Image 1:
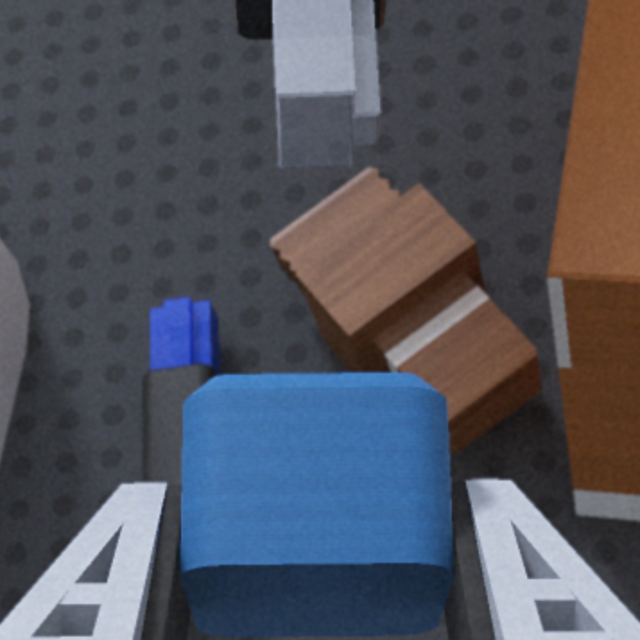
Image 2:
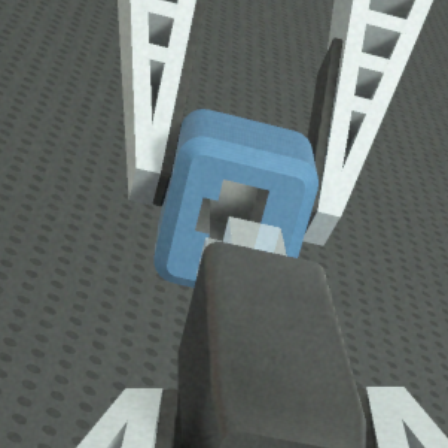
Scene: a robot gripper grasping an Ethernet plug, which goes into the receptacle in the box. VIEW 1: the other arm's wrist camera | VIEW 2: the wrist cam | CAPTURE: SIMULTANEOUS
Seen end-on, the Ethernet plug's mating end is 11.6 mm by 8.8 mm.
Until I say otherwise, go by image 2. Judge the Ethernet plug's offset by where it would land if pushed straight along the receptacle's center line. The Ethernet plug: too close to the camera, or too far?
Too close
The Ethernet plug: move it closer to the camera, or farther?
Farther
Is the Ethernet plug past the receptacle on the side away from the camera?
No
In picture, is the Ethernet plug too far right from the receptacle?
Yes
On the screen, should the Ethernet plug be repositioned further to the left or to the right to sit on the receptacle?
It should be repositioned further to the left.
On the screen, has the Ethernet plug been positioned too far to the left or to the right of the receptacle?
It has been positioned too far to the right.
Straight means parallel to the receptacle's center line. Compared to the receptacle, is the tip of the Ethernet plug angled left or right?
Left.
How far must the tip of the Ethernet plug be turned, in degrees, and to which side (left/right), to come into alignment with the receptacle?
2.0 degrees, right
